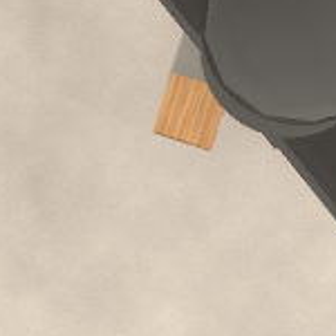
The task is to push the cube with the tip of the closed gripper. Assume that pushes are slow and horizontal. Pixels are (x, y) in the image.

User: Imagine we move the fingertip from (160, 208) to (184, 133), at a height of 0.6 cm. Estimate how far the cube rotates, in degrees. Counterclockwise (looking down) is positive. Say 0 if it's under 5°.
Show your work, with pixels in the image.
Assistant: In the image, it goes mostly up.
The center of mass is at (191, 112).
The push's line passes through the center of mass.
Pushing up, through the center of mass, slides it with almost no turn.
Answer: 0
